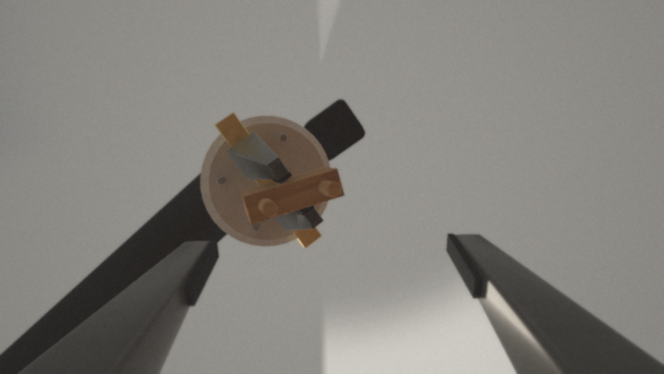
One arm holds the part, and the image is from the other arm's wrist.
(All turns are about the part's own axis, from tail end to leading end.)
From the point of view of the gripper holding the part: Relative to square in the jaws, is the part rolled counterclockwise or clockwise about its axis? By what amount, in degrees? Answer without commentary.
20 degrees counterclockwise

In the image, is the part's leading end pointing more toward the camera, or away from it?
toward
